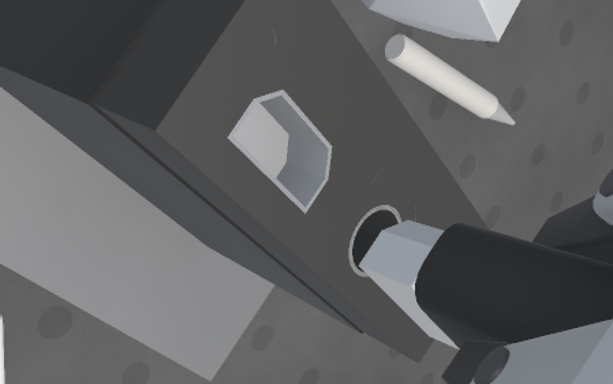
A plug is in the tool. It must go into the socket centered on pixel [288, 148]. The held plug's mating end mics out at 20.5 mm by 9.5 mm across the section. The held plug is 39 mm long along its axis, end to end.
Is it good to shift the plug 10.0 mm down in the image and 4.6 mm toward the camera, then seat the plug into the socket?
No. That move goes the wrong way. Swing the plug's tail end 3.9° down in the image and 5.7° away from the camera, pivoting on its leading end. Twist it 2.1° counterclockwise, as seen from its tail end. Move the plug 10.0 mm up in the image and 4.6 mm toward the camera. Then guide it straight in.
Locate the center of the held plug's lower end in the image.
(413,275)
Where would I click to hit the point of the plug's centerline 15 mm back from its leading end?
(497,306)
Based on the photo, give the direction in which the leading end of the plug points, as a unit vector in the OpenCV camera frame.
[-0.61, -0.31, 0.73]
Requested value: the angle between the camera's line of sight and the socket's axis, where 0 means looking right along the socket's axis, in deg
43.4
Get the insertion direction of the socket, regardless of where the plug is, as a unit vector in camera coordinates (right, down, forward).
[-0.65, -0.39, 0.65]
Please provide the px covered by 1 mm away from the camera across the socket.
4.6
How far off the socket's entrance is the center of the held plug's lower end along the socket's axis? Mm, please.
28.5 mm
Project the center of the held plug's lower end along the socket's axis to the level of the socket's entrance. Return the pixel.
(283,214)
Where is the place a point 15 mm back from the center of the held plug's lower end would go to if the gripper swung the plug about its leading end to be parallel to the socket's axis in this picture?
(500,316)
